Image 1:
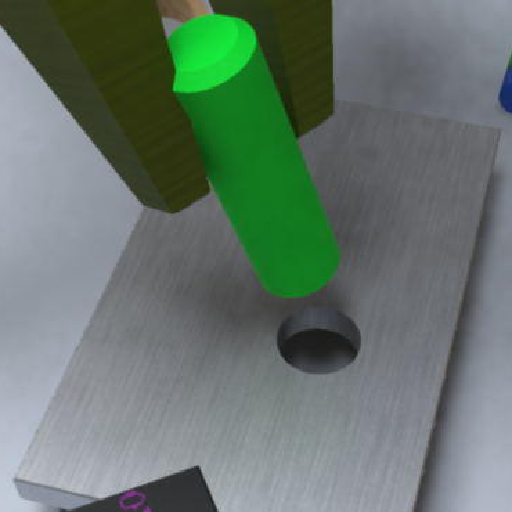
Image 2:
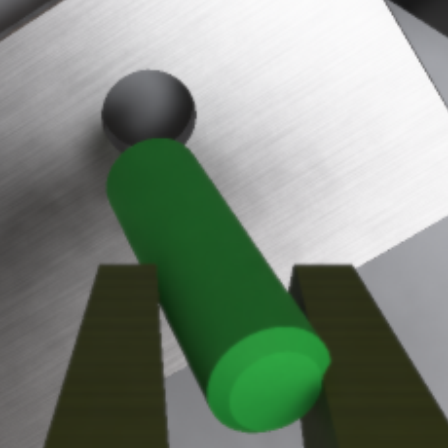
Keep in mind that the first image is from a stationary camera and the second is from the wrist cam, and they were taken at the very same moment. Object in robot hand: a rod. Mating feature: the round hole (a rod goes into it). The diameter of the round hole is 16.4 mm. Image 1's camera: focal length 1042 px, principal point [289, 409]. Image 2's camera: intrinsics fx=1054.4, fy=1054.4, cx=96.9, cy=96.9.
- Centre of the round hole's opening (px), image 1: [318, 339]
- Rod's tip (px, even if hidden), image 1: [301, 269]
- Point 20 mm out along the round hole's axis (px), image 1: [321, 271]
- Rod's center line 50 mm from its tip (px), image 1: [206, 58]
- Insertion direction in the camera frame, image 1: [0.00, 0.55, 0.83]
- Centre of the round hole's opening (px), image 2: [149, 115]
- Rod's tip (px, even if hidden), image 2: [149, 175]
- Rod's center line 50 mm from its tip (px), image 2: [266, 376]
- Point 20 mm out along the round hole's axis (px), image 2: [155, 151]
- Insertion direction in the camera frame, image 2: [0.00, -0.26, 0.97]
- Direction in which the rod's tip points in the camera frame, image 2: [-0.23, -0.41, 0.88]
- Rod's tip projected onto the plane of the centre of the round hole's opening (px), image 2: [145, 146]
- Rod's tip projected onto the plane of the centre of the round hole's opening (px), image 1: [301, 321]
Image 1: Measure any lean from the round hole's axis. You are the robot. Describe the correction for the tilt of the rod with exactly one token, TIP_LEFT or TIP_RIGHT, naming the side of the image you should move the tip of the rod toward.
TIP_LEFT
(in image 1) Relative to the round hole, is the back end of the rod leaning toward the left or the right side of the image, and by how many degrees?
Toward the left side, 16 degrees
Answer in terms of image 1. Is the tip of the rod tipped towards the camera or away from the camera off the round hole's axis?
Away
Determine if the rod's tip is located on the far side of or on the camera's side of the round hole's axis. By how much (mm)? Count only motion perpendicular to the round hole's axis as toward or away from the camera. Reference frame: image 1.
Far side, 4.4 mm
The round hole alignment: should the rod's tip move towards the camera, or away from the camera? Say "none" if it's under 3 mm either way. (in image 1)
Towards
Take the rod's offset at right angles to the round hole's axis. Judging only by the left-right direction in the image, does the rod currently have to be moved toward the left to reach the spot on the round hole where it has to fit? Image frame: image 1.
No
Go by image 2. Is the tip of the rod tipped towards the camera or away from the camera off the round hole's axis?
Towards
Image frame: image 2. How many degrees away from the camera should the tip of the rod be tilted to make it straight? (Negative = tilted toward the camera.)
12°
